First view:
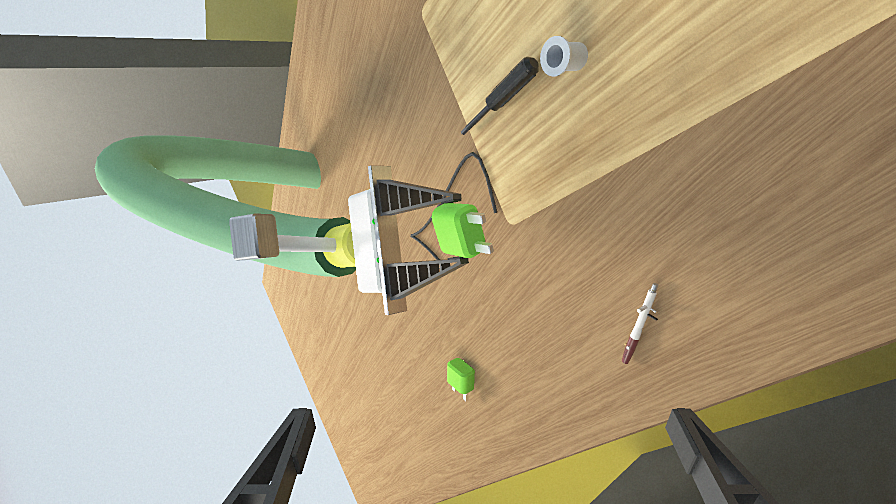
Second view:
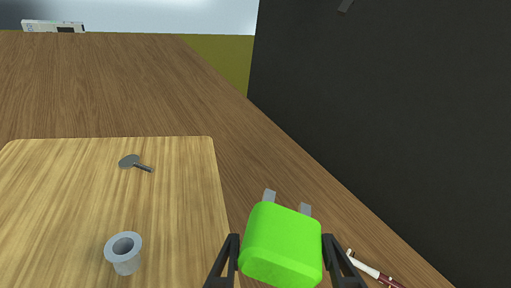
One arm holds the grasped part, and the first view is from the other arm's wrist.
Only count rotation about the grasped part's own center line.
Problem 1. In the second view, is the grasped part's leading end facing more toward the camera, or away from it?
away

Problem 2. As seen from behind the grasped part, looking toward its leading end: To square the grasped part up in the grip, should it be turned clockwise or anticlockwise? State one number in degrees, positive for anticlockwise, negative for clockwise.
19
